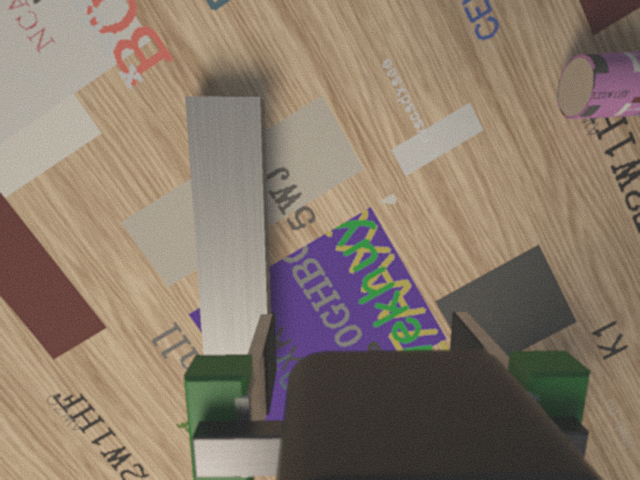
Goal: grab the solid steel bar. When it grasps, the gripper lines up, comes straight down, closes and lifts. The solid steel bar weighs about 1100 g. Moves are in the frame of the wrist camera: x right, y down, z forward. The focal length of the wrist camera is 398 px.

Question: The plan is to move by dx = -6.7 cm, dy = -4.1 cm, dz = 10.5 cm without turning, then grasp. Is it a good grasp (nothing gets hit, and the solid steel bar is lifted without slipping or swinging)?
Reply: Yes

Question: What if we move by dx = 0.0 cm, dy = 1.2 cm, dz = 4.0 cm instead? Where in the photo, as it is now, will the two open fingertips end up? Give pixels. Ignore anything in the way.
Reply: (286, 345) and (420, 343)

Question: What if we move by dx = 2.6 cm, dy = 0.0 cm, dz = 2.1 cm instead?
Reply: (347, 329) and (498, 327)
